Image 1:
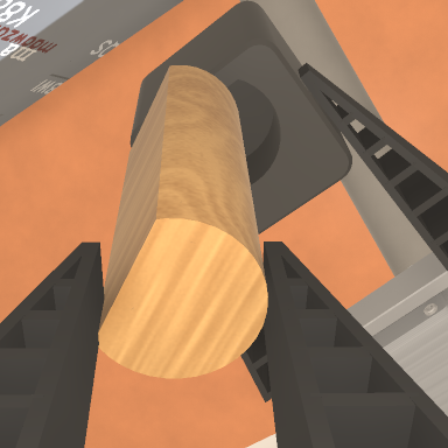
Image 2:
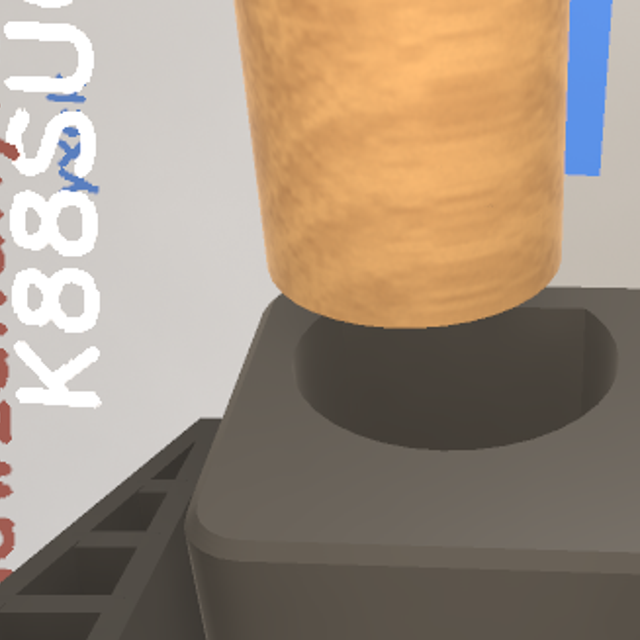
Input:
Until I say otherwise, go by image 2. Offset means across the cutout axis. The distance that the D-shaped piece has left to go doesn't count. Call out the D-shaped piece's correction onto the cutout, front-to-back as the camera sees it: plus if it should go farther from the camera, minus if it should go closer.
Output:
-14 mm

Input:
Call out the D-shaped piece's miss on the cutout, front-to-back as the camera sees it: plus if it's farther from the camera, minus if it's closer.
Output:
+14 mm

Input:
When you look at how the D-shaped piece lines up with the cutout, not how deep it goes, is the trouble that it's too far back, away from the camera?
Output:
Yes

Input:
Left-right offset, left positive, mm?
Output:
5 mm

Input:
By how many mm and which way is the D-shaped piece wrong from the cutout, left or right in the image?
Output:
5 mm left

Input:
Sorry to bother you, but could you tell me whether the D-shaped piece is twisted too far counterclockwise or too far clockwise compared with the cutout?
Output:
Counterclockwise

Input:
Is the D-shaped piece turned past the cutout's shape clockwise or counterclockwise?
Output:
counterclockwise
